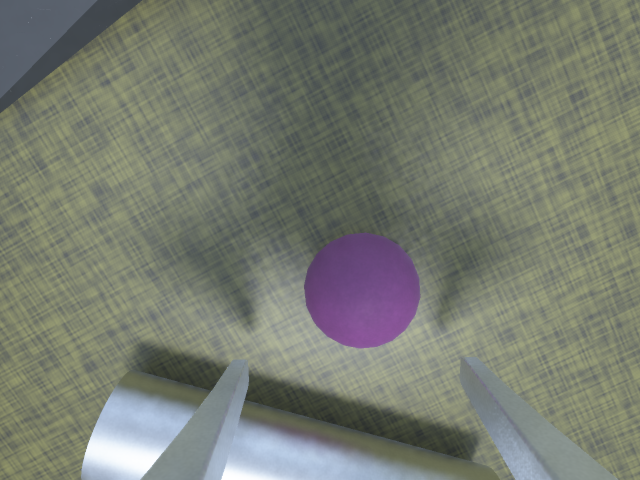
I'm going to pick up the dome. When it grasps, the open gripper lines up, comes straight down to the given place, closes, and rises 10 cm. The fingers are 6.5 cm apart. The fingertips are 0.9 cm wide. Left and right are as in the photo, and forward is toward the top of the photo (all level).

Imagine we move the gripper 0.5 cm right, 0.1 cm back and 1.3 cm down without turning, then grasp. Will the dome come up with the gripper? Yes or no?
No

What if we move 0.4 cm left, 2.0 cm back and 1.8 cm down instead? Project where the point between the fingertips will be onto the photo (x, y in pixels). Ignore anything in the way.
(336, 396)
